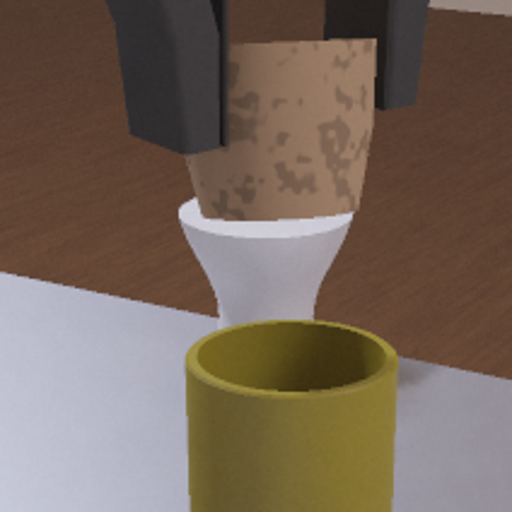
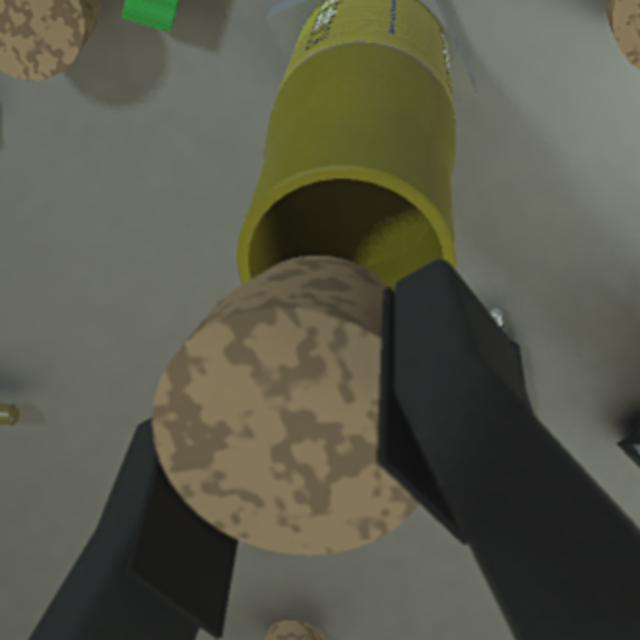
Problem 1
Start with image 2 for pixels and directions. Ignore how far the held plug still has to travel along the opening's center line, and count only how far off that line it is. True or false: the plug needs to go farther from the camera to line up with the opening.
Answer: True
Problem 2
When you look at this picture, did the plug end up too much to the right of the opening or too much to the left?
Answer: left
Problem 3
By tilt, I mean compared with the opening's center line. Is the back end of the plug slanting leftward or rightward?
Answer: It slants leftward.
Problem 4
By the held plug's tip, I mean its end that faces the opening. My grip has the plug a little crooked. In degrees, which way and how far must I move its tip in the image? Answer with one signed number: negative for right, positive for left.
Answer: 3°
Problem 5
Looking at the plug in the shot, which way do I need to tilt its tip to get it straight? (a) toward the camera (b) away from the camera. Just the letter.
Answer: a
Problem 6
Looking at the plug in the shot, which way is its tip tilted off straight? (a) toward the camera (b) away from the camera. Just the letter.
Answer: b
